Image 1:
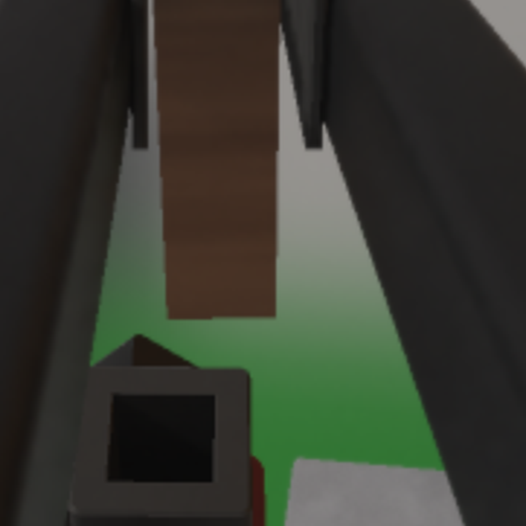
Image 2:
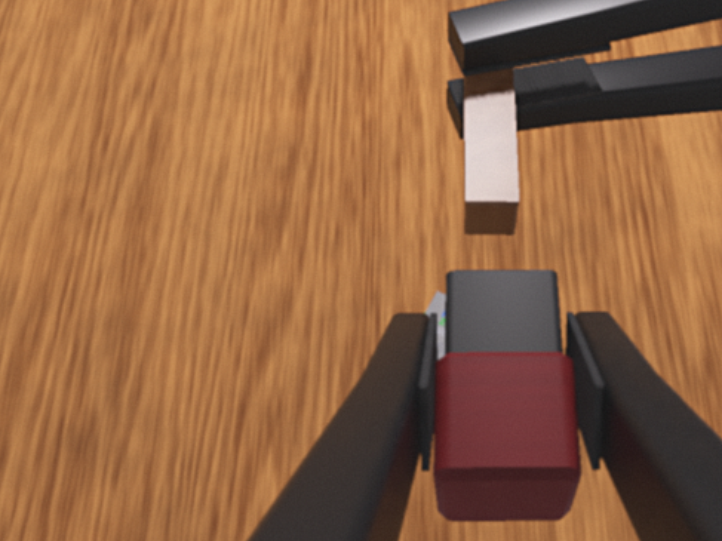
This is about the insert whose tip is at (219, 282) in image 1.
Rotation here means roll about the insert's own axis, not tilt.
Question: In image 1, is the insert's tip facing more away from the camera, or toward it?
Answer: away
